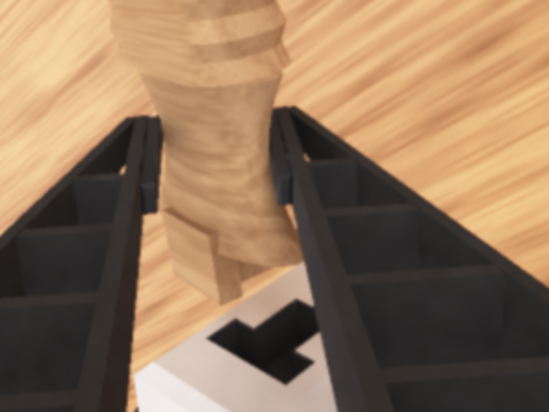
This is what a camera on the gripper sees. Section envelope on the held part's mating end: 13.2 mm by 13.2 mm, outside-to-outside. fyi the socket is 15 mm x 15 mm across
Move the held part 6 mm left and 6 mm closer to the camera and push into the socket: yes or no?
No. That move goes the wrong way. Swing the held part's rear end 4° right and 7° closer to the camera, pivoting on its tip. Turn it 11° counterclockwise, as seen from its rear end. Move the held part 6 mm right and 6 mm closer to the camera. Then slide it straight in.
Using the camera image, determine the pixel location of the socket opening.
(281, 333)
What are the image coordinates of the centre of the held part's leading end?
(234, 275)
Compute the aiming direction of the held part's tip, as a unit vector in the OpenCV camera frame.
[0.15, 0.94, 0.32]
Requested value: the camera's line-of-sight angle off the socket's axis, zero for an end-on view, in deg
52
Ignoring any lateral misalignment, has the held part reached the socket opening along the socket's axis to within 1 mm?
no
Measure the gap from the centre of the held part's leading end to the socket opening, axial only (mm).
7
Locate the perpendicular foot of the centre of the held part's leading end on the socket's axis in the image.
(279, 296)
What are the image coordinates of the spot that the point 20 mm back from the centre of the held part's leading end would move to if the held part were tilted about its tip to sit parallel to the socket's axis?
(223, 153)
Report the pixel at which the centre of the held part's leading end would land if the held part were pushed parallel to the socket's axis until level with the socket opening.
(237, 311)
